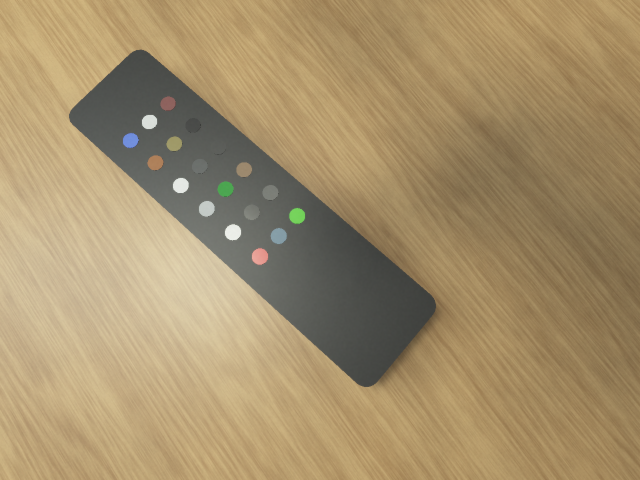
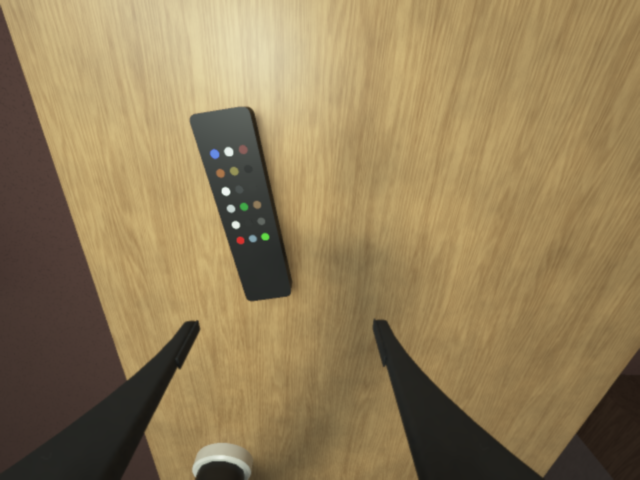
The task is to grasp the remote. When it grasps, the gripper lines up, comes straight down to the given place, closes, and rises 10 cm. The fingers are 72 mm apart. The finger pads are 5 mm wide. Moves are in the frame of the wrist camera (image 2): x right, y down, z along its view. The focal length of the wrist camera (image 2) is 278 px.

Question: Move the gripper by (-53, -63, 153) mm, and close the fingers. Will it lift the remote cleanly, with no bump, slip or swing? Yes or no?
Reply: Yes

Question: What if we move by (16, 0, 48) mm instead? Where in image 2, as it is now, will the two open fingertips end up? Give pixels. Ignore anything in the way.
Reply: (263, 299) and (384, 299)

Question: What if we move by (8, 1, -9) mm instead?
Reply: (209, 333) and (396, 331)

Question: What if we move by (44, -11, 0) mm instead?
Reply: (305, 297) and (476, 296)

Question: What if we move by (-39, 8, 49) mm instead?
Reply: (170, 312) and (292, 311)
